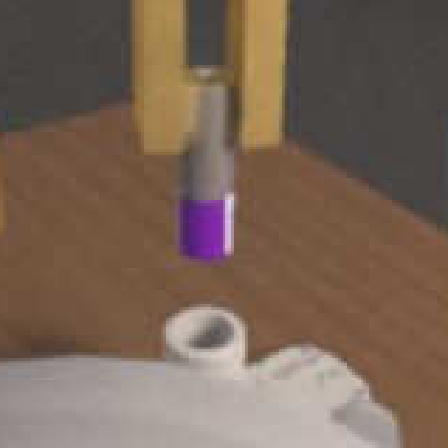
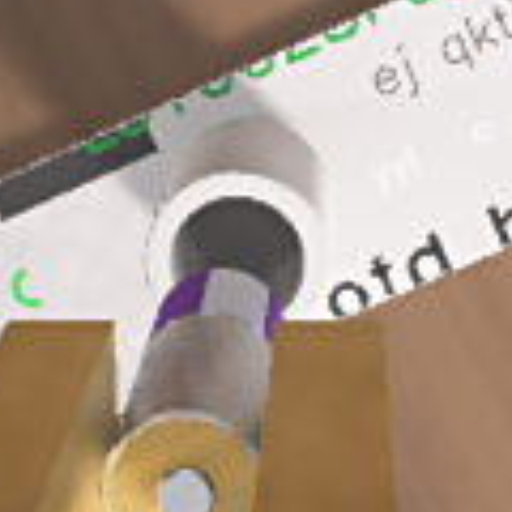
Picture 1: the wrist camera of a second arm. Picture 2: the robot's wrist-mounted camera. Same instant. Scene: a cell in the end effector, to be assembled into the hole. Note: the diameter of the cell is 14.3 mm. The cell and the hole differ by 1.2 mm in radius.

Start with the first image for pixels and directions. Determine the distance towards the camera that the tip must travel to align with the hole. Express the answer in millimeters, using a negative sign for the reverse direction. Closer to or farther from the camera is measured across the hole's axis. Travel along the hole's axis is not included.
-1
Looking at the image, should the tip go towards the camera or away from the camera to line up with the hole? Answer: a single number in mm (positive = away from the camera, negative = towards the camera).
+1
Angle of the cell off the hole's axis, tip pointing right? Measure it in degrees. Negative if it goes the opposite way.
0
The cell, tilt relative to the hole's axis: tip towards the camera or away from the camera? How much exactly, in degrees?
0 deg
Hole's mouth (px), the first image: [204, 330]
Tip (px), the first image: [204, 247]
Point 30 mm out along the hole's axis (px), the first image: [206, 241]
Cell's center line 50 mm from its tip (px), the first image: [206, 76]
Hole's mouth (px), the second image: [237, 263]
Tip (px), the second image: [220, 331]
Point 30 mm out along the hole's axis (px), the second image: [224, 329]
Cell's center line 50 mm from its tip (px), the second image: [185, 493]
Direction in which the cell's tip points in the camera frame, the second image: [0.00, -0.30, 0.96]
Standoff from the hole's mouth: 29 mm
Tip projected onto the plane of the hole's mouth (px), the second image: [233, 268]
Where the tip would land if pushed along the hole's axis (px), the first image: [203, 332]
